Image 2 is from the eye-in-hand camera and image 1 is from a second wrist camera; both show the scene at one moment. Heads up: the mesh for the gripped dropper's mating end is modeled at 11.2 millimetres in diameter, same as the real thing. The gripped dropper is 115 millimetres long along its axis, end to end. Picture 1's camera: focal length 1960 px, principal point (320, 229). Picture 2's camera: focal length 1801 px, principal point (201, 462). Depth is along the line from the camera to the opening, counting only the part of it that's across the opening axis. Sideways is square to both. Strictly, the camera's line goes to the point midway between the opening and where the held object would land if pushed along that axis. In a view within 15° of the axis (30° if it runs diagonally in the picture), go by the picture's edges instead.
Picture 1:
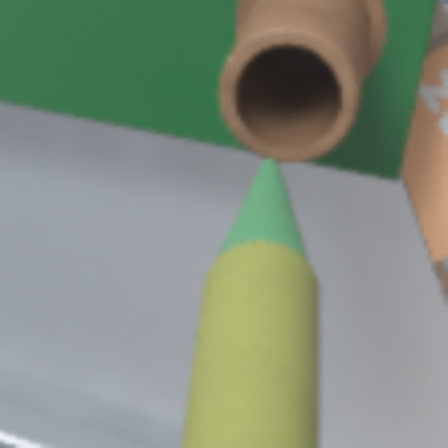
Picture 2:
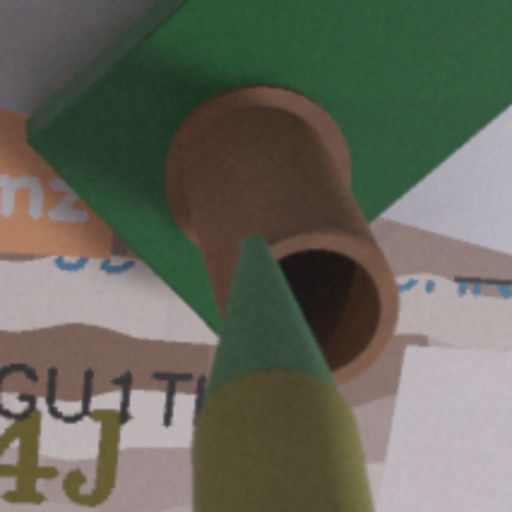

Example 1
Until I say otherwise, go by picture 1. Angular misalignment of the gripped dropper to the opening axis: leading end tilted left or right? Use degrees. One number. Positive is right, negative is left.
-5
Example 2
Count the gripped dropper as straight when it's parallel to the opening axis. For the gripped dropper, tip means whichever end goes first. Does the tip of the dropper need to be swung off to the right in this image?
Yes.
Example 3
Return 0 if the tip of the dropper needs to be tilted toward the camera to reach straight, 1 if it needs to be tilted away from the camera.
1
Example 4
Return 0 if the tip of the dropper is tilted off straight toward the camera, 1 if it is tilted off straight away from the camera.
0
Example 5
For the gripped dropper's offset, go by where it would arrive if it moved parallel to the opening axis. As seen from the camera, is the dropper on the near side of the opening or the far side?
far
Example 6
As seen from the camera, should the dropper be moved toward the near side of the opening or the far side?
near
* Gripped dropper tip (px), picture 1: (270, 168)
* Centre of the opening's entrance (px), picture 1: (288, 96)
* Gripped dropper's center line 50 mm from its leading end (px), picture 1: (257, 350)
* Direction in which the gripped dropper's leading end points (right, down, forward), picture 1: [0.00, -0.37, 0.93]
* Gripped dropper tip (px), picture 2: (254, 244)
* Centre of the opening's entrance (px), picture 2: (312, 313)
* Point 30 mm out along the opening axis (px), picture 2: (373, 469)
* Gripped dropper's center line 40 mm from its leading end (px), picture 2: (277, 462)
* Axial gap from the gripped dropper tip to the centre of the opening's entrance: 0 mm
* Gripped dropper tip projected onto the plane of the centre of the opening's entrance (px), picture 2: (253, 243)
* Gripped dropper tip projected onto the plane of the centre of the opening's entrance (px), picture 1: (270, 167)
